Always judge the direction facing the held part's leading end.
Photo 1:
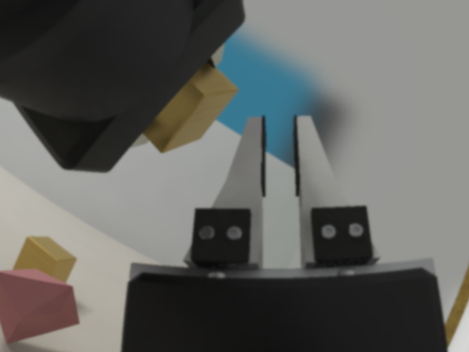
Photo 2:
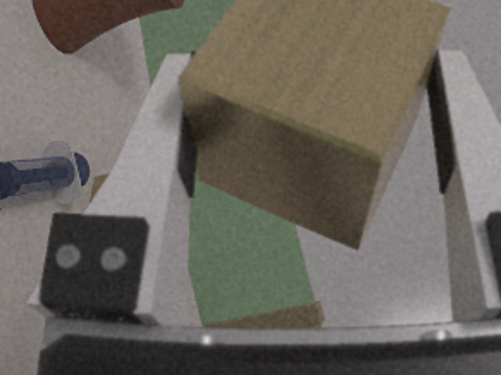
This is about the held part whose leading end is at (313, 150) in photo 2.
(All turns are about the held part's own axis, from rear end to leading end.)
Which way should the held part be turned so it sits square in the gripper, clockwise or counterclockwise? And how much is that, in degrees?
25 degrees clockwise
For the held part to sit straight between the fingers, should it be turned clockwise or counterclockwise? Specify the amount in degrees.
25 degrees clockwise
